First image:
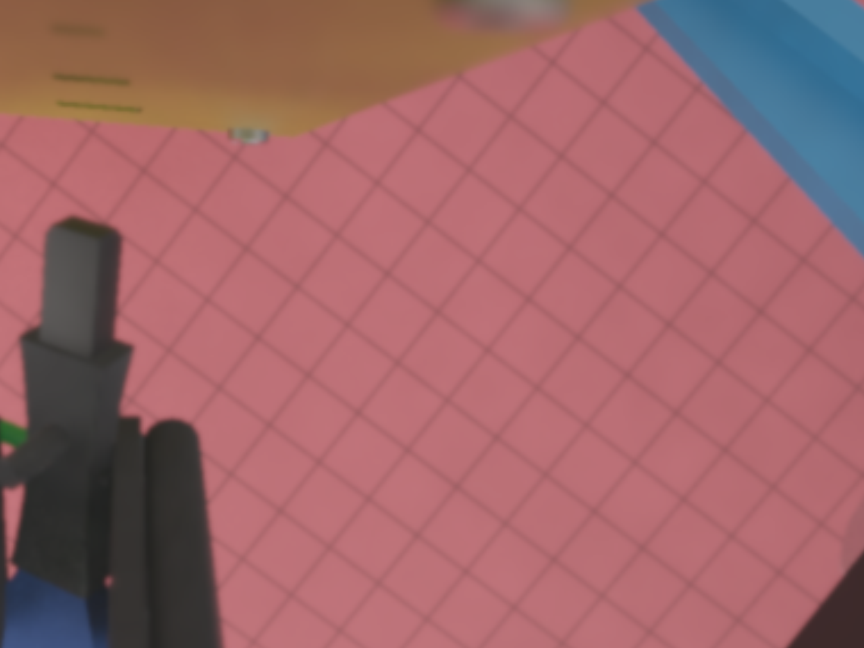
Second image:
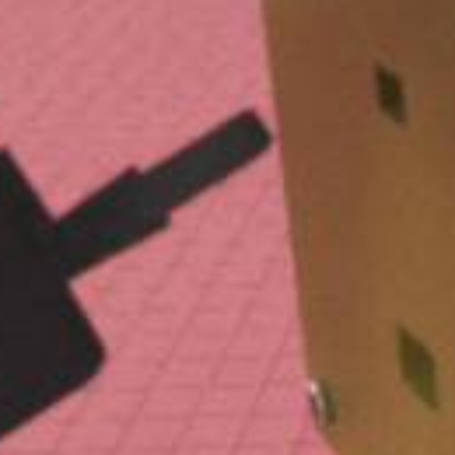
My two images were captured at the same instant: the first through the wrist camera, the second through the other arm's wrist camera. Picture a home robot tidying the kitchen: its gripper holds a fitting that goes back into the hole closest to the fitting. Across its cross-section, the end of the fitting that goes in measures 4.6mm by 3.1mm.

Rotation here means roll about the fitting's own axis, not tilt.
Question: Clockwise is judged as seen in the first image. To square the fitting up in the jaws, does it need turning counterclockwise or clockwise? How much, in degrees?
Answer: 32° counterclockwise

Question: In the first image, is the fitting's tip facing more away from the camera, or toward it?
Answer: toward
